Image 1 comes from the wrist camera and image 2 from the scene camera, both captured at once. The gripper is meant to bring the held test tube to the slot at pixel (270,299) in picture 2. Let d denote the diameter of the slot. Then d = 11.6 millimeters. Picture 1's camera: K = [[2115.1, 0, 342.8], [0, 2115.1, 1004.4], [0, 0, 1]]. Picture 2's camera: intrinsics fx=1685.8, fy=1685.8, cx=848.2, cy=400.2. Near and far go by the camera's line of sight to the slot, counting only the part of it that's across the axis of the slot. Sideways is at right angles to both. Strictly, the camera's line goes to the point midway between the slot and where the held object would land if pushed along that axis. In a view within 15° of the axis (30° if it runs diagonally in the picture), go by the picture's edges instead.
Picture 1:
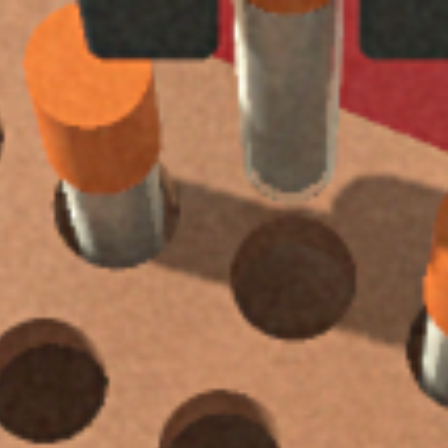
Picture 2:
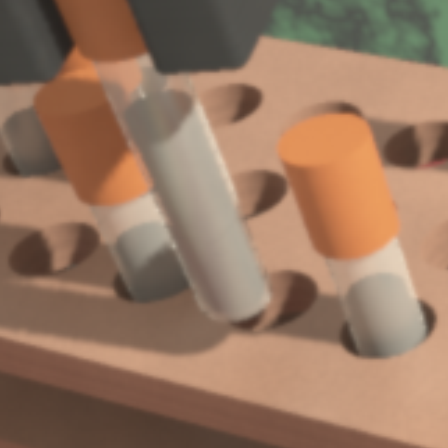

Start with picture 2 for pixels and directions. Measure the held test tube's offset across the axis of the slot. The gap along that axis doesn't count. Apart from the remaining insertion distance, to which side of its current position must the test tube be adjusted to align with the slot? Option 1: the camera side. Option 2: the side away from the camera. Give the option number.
2

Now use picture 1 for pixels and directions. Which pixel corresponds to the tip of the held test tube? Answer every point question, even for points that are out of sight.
[289, 161]

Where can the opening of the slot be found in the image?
[293, 278]

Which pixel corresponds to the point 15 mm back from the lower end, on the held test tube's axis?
[289, 80]

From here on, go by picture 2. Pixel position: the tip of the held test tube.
[238, 301]

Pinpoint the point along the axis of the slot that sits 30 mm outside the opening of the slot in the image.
[187, 91]

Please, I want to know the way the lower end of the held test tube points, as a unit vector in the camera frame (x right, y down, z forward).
[0.08, 0.73, 0.68]

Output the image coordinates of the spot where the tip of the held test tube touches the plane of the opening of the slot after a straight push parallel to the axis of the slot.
[255, 342]

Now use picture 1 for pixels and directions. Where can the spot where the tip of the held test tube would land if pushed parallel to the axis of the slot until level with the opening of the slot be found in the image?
[289, 191]
